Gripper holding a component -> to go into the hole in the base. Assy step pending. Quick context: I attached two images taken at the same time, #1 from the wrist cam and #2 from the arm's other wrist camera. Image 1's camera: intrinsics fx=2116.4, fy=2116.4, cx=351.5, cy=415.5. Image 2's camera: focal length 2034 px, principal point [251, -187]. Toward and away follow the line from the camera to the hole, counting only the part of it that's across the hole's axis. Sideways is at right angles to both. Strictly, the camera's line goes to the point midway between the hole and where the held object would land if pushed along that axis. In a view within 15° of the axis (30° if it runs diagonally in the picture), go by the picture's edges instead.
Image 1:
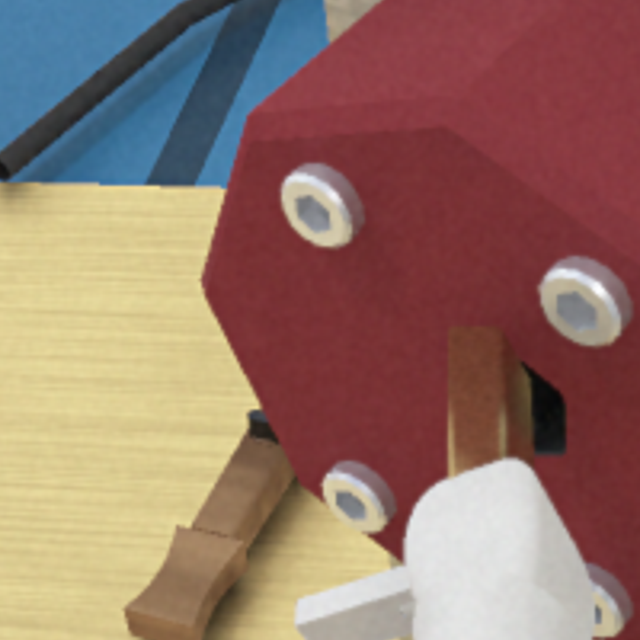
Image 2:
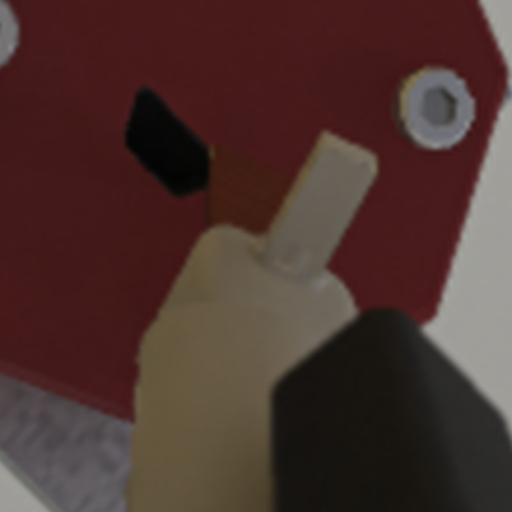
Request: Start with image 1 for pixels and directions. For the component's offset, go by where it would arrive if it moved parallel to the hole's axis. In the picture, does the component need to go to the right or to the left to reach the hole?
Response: It needs to go to the right.
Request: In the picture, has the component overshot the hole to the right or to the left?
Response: It has overshot to the left.
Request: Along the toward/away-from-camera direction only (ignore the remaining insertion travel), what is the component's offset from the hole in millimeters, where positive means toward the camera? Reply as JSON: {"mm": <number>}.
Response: {"mm": 4}
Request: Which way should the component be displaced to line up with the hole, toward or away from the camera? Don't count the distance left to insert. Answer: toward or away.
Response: away
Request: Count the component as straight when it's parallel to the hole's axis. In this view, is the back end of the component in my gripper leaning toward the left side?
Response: No
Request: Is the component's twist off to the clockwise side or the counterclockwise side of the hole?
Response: counterclockwise
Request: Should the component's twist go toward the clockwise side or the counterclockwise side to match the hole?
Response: clockwise
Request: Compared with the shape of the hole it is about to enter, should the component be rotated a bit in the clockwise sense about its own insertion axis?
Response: Yes
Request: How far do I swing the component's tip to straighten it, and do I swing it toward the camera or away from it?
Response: 23°, toward the camera
